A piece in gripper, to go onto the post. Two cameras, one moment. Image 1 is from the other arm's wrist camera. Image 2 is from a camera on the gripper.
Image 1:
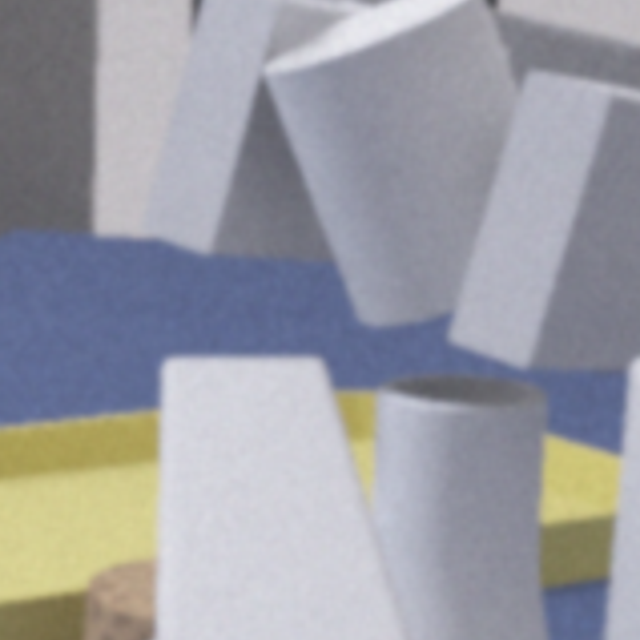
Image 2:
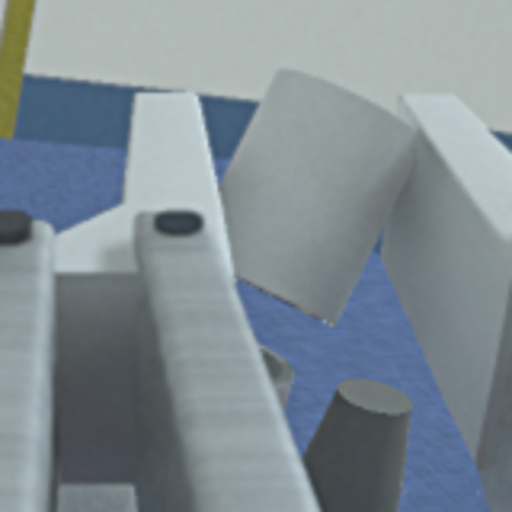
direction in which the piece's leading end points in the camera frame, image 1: [0.38, 0.89, 0.25]
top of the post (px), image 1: (462, 390)
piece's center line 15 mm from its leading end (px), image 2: (315, 179)
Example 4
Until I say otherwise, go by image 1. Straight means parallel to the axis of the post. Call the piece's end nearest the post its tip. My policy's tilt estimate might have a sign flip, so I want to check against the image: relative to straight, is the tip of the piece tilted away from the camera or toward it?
The tip is tilted away from the camera.
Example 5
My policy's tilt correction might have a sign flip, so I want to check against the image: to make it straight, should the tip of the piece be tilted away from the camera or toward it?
The tip should be tilted toward the camera.
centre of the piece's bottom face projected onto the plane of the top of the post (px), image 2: (241, 363)
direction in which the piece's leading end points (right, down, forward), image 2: [-0.45, 0.89, -0.05]
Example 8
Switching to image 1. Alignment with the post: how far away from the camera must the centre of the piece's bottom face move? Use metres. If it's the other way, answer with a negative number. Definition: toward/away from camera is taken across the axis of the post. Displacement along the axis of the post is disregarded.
-0.001
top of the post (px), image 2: (234, 359)
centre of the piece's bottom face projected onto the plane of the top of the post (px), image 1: (459, 387)
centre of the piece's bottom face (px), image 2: (259, 290)
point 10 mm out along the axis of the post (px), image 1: (468, 281)
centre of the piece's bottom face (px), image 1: (465, 280)
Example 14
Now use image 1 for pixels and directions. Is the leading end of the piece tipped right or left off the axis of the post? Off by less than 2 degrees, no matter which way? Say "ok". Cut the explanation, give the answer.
right
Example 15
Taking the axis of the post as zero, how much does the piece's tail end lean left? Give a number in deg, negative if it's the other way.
22
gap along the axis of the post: 0.010 m
